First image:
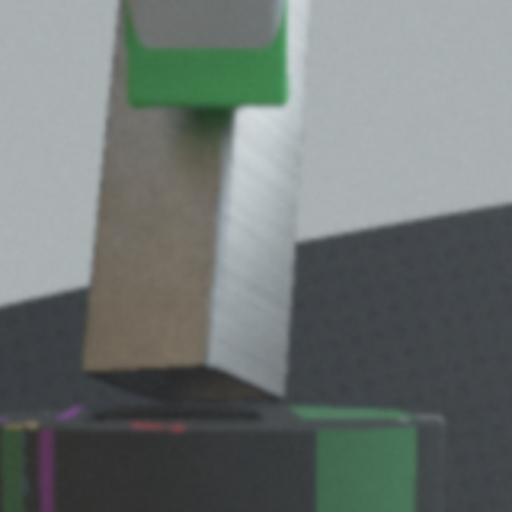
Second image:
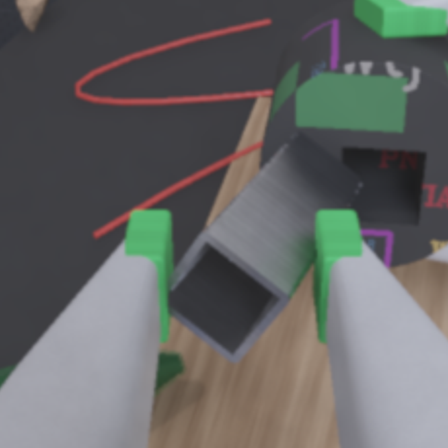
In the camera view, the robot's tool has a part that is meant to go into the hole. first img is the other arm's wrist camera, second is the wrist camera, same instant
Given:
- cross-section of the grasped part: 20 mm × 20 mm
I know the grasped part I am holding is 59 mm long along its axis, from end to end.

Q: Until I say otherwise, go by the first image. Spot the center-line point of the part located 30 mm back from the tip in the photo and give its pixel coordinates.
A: [202, 168]
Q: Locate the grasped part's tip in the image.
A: [183, 385]
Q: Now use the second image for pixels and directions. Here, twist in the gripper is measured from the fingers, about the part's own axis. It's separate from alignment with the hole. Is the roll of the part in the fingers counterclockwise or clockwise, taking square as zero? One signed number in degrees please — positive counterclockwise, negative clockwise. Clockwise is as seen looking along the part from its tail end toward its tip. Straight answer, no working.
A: -33
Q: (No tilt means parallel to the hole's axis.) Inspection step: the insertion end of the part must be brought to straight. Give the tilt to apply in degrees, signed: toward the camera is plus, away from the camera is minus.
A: 6°
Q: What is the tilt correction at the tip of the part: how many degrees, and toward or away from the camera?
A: 6° toward the camera
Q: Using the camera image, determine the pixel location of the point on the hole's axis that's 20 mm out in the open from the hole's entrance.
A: [384, 228]
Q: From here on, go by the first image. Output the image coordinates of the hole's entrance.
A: [174, 415]
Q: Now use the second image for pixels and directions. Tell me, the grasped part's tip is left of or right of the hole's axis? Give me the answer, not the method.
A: left
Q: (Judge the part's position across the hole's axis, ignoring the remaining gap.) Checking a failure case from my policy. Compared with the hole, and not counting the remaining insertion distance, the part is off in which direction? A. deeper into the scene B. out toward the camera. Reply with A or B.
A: B
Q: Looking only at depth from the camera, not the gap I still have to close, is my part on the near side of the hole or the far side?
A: It's on the near side.
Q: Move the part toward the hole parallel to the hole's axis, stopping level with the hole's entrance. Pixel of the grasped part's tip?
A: [309, 178]
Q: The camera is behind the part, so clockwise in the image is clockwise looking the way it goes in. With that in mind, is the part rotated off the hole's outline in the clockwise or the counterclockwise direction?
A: It's rotated off in the clockwise direction.
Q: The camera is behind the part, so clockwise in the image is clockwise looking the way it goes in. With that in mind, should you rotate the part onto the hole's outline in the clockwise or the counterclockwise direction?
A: Rotate it in the counterclockwise direction.
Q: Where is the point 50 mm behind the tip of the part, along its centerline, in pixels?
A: [237, 277]
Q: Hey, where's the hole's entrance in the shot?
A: [381, 186]
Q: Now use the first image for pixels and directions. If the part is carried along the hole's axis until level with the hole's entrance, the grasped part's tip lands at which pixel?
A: [183, 409]
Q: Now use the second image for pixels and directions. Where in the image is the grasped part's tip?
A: [308, 184]
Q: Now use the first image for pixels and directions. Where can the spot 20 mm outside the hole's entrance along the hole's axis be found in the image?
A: [172, 245]
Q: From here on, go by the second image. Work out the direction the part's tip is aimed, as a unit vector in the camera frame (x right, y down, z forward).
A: [0.38, -0.44, 0.81]
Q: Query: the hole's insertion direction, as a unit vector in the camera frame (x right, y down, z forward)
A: [0.15, -0.54, 0.83]
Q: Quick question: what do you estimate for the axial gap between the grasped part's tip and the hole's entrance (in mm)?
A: 3.1 mm
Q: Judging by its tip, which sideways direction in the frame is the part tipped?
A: Right
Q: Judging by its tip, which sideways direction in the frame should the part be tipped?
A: Left
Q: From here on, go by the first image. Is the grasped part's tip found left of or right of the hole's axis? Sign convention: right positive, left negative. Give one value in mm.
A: 1.2
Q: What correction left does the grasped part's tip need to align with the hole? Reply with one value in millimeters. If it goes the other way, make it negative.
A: 1.2
